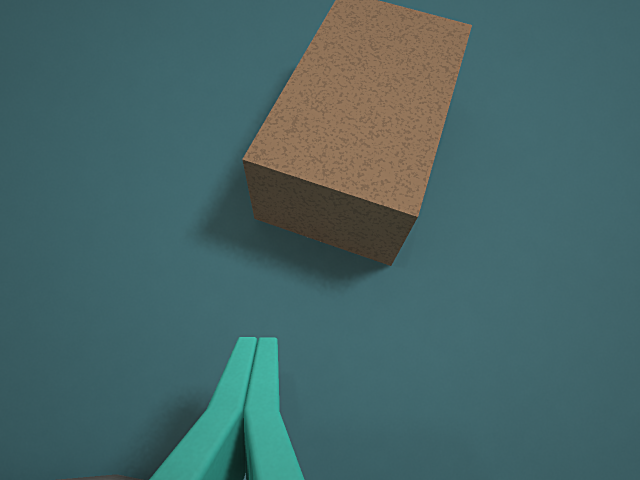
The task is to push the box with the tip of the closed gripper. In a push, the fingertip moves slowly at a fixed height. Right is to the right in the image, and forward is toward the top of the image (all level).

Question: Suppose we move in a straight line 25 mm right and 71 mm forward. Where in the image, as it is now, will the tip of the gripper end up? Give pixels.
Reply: (351, 142)

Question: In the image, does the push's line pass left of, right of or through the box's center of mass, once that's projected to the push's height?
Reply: Through it

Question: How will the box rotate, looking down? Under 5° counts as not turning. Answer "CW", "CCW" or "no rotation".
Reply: no rotation
